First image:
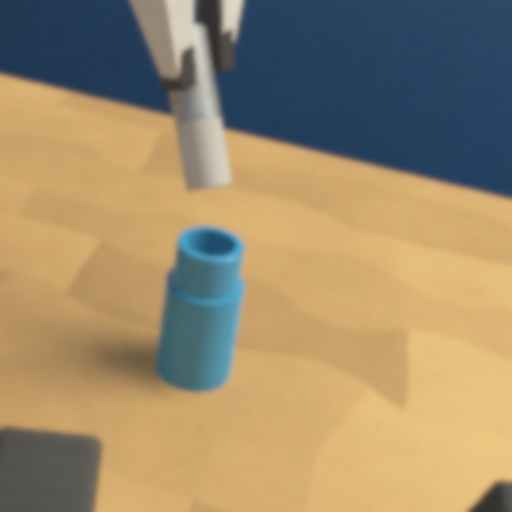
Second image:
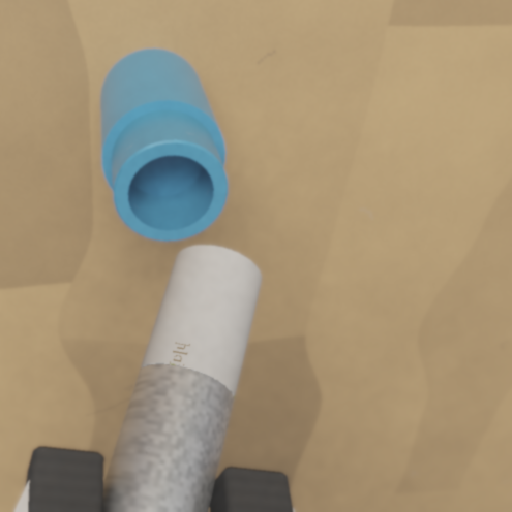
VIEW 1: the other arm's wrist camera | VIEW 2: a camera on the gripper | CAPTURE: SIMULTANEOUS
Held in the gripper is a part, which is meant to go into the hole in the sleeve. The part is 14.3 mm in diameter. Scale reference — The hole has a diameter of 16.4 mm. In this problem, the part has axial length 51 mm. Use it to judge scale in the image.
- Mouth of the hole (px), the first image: (211, 242)
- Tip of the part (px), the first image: (209, 188)
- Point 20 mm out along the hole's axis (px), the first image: (218, 187)
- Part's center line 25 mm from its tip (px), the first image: (195, 108)
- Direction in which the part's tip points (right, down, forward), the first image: [0.17, 0.98, -0.03]
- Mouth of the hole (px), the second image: (171, 194)
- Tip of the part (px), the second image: (218, 268)
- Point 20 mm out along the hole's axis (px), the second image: (183, 253)
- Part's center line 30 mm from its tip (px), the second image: (169, 447)
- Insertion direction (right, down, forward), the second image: [-0.05, -0.54, 0.84]
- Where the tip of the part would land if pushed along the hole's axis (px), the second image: (199, 201)
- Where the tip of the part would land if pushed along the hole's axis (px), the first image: (200, 249)
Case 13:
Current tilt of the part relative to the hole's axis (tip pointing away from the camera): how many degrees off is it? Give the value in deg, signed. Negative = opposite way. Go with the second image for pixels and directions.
-19
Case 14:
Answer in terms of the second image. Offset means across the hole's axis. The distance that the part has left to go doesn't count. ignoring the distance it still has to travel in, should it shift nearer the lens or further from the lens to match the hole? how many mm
nearer the lens, 3.1 mm
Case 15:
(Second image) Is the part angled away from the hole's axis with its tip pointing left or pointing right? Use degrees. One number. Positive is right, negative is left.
+25
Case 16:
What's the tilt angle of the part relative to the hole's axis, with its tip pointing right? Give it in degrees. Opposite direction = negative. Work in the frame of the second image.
+25
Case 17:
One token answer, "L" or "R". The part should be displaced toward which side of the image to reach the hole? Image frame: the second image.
L
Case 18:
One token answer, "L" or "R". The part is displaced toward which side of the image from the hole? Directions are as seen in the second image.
R
